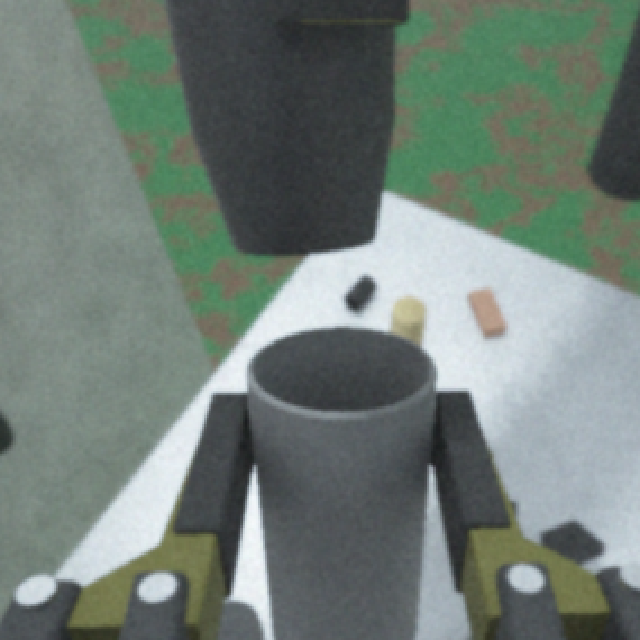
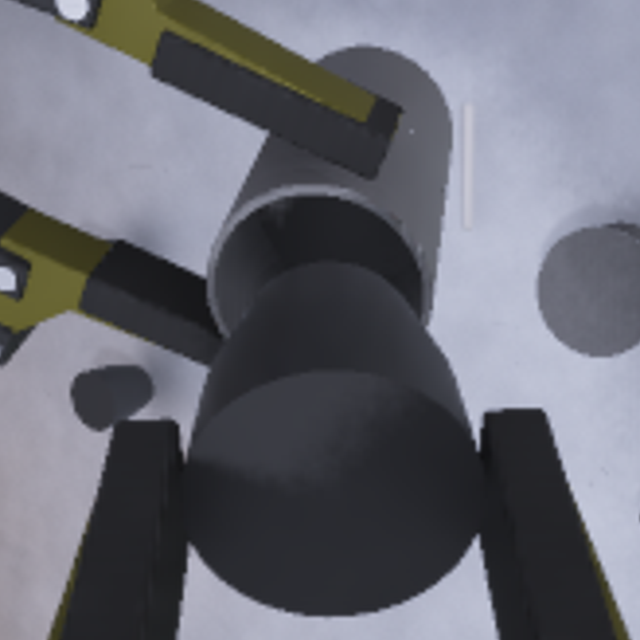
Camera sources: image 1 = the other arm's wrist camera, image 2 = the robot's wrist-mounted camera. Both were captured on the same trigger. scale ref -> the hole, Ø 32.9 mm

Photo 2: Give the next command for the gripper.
Tilt the grasped plug's tail end 8° to the left and 3° away from the viewer, pivoting on its leading end. Move the grasped plug 3.3 mm to the left and 5.7 mm away from the viewer. Then slide it straight in.
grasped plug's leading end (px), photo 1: (305, 241)
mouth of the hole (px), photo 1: (342, 365)
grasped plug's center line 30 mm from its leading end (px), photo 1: (286, 39)
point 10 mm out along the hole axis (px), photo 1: (341, 315)
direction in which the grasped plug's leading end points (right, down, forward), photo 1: [0.05, 0.91, 0.42]
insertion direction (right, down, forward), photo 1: [-0.02, 0.84, 0.54]
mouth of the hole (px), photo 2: (318, 295)
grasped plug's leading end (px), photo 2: (328, 343)
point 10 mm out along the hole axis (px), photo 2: (308, 326)
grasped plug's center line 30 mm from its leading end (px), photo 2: (332, 473)
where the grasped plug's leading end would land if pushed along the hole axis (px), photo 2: (348, 269)
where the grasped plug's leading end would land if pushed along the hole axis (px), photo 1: (310, 359)
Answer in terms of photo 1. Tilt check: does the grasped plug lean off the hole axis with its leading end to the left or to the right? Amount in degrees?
right, 3°
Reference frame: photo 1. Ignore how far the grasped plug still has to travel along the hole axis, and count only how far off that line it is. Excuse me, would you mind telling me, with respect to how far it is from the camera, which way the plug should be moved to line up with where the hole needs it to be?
Nearer the camera
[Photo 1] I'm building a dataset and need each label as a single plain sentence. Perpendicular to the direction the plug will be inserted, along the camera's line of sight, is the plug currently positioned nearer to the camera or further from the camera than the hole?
It is positioned further from the camera.
